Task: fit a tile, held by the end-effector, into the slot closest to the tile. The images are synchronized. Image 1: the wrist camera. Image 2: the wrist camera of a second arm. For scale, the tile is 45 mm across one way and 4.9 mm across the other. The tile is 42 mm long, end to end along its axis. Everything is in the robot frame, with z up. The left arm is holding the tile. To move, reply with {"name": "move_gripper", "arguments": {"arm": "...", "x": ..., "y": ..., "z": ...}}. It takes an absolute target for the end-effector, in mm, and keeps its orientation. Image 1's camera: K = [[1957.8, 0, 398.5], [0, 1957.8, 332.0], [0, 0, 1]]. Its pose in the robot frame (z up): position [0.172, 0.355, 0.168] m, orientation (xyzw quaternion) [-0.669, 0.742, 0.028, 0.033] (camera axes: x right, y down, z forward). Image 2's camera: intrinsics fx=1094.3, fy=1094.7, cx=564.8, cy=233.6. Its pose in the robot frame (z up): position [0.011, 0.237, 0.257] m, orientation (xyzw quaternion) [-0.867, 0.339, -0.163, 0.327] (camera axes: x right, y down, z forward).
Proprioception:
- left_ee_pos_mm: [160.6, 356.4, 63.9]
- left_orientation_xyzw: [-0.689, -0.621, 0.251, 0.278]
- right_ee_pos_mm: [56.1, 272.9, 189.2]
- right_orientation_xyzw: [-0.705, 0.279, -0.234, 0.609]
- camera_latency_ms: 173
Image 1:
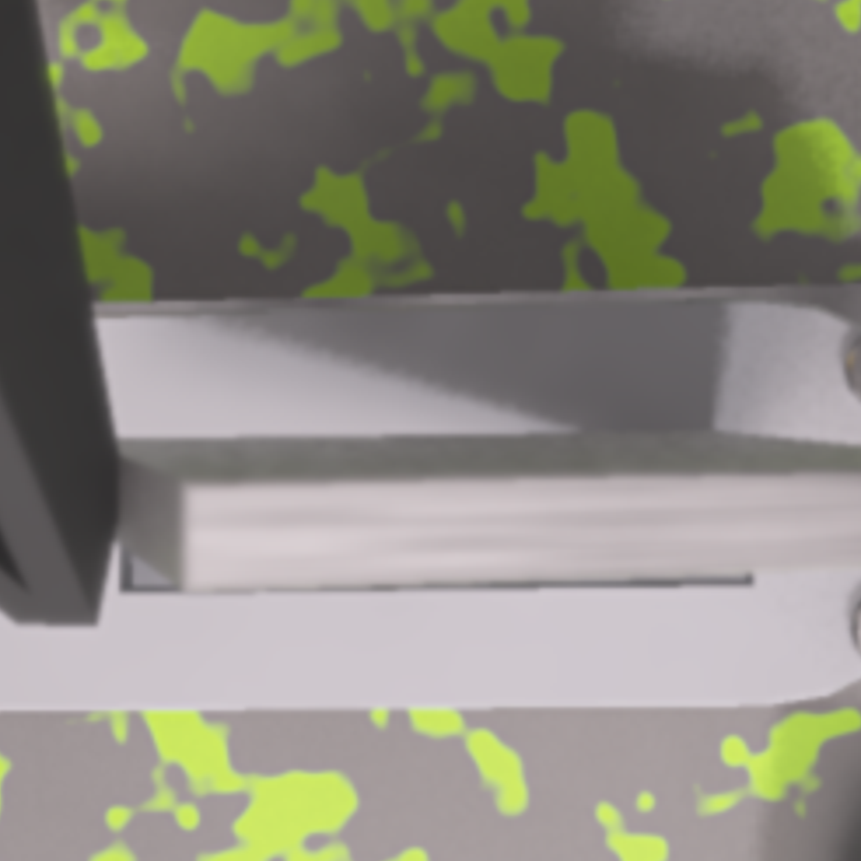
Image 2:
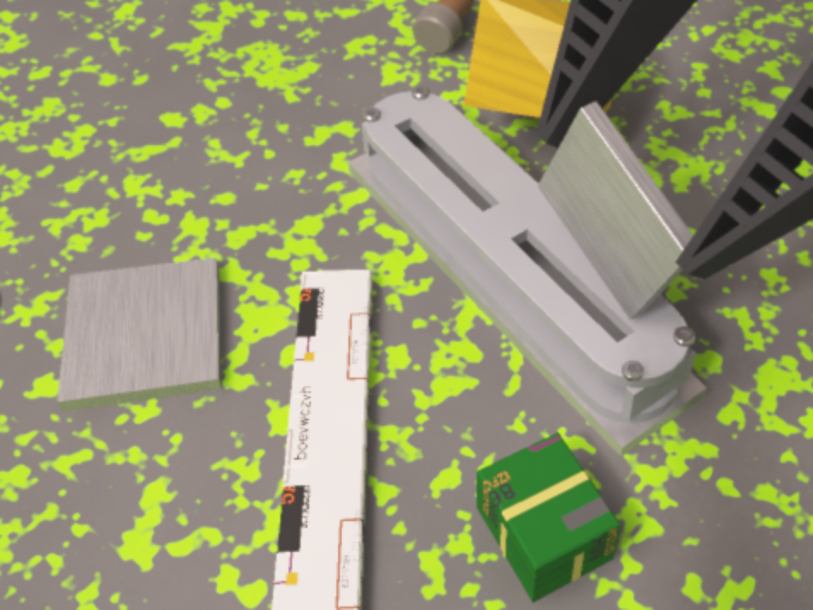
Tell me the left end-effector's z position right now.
63.9
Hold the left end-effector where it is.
{"name": "move_gripper", "arguments": {"arm": "left", "x": 160.6, "y": 356.4, "z": 63.9}}
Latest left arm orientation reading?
[-0.689, -0.621, 0.251, 0.278]
